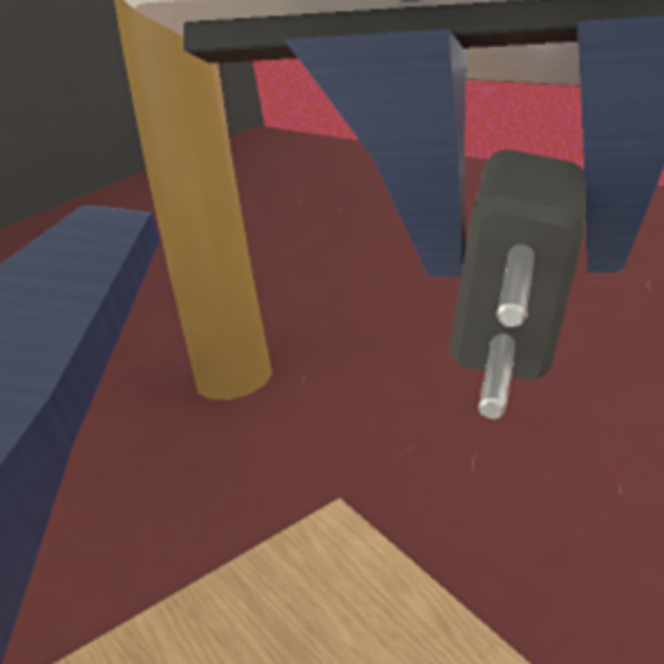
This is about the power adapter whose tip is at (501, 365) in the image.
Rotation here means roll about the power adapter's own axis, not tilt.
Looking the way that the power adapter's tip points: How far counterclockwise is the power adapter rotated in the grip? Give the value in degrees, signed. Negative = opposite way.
14
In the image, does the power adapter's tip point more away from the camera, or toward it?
Toward
